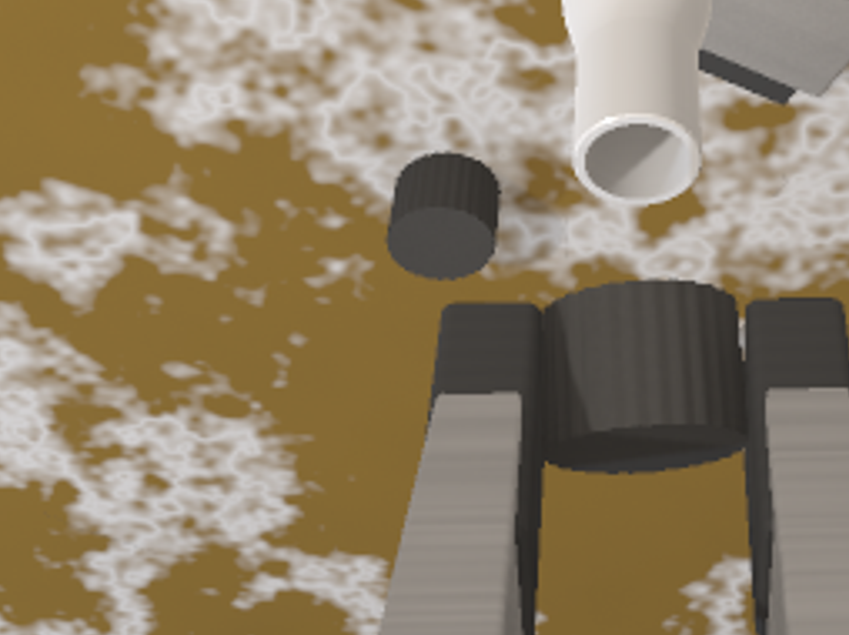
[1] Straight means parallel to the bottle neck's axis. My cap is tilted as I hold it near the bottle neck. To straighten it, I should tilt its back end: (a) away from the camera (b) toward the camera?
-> b

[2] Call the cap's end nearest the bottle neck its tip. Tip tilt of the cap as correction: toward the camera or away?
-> As correction, the tip should be tilted 22° away from the camera.

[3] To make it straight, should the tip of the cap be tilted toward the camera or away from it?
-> The tip should be tilted 22° away from the camera.

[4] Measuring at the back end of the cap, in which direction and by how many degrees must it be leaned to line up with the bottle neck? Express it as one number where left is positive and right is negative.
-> +3°

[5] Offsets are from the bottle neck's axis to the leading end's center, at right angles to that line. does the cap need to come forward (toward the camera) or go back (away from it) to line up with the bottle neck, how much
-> forward, 4.2 mm
